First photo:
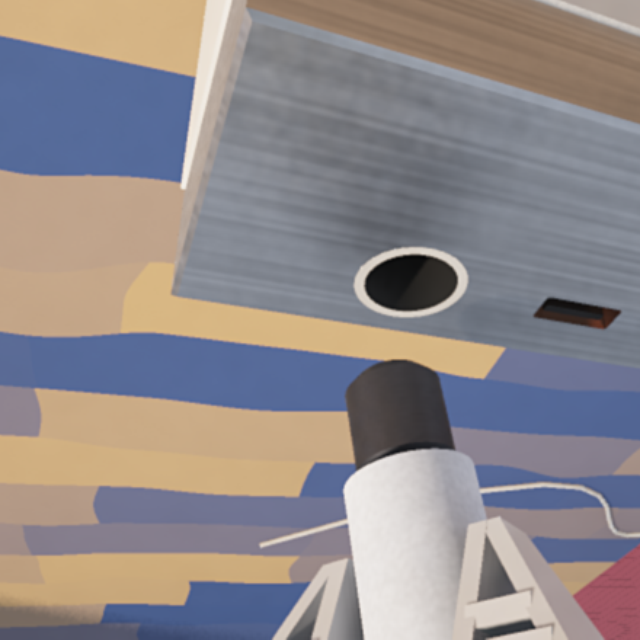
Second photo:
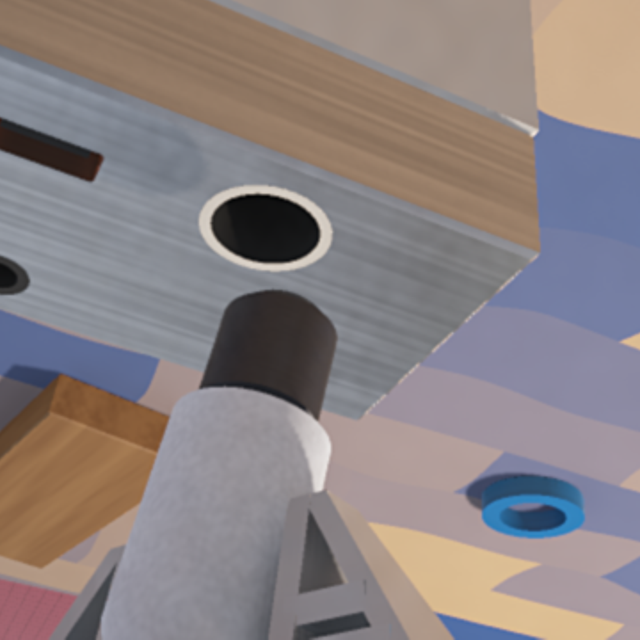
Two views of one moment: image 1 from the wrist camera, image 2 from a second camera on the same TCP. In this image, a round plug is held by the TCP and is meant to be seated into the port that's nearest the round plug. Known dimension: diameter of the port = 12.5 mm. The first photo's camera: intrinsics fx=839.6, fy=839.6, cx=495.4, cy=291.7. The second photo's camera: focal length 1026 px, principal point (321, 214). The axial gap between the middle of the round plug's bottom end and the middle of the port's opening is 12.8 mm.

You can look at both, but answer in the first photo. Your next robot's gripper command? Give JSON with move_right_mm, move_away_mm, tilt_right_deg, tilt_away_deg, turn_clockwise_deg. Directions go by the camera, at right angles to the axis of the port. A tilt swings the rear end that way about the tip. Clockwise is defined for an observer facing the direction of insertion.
{"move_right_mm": 3.5, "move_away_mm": -2.3, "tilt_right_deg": -6, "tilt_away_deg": -1, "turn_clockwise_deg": 0}
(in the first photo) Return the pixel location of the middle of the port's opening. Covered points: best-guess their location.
(411, 283)
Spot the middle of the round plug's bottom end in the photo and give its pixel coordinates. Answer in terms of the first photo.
(390, 377)
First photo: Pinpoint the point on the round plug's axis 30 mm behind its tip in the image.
(436, 619)
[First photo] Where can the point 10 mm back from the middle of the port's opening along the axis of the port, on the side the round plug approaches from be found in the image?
(416, 346)
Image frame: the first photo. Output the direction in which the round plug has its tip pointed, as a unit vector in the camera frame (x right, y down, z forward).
[-0.23, -0.80, 0.56]
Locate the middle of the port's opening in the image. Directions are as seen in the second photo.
(265, 229)
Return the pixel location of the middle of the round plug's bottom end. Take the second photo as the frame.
(284, 314)
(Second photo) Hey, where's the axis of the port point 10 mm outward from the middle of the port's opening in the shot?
(253, 302)
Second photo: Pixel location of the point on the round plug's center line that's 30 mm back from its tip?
(204, 599)
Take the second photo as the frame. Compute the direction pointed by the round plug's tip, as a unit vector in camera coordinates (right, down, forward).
[0.20, -0.73, 0.66]
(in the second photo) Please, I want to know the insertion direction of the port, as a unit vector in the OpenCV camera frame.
[0.09, -0.76, 0.64]
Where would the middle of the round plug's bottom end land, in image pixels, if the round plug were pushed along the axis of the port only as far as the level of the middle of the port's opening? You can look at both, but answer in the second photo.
(297, 219)
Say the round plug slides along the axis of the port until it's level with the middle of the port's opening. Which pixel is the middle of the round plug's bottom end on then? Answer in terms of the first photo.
(386, 296)
